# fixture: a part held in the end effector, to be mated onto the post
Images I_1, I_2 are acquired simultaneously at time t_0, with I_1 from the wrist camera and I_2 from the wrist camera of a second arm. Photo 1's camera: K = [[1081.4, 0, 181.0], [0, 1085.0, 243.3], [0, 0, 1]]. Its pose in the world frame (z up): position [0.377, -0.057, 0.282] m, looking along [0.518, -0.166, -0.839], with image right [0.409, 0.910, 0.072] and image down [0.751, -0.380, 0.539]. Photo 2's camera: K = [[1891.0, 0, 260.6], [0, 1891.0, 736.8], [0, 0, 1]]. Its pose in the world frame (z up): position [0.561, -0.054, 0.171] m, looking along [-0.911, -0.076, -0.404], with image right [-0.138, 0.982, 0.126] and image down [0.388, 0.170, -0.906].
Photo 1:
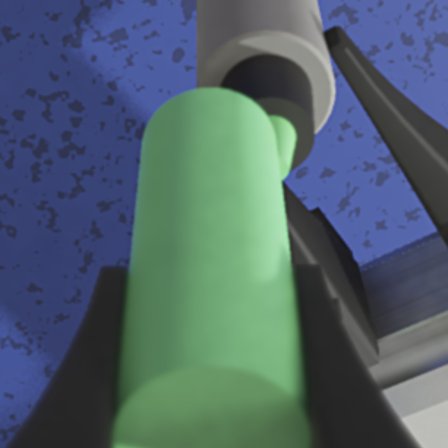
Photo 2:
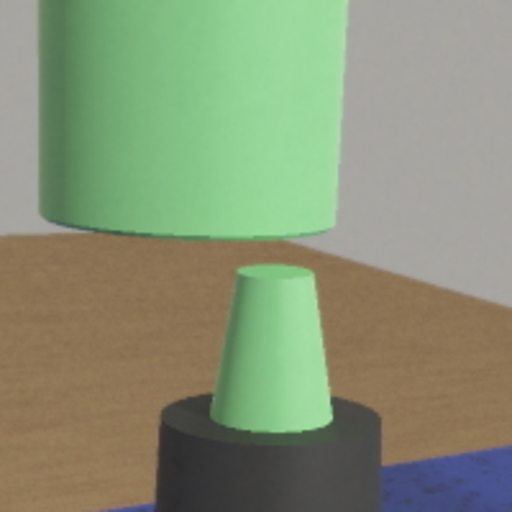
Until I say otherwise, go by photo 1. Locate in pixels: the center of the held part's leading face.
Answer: [209, 148]

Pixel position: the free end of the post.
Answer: [272, 168]

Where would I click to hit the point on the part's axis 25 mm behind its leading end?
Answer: [210, 251]

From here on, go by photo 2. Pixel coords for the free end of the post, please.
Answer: [275, 271]

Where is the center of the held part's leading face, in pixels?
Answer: [187, 221]

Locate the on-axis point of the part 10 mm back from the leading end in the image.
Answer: [191, 47]

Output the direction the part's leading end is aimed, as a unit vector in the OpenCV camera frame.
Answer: [-0.04, 0.93, 0.37]

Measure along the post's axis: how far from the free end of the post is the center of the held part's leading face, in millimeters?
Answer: 1.4 mm

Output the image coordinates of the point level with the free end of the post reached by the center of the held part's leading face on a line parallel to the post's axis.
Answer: [186, 245]

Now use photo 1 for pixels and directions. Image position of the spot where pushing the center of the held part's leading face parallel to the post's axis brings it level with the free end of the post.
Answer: [209, 142]

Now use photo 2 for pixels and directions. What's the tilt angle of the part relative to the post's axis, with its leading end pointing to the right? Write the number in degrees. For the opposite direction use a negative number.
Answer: -1.0

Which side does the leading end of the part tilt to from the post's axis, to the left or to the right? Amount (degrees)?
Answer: 1.0 degrees left

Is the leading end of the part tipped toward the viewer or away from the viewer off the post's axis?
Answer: Toward

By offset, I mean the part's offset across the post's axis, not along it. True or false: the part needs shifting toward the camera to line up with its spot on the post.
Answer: True
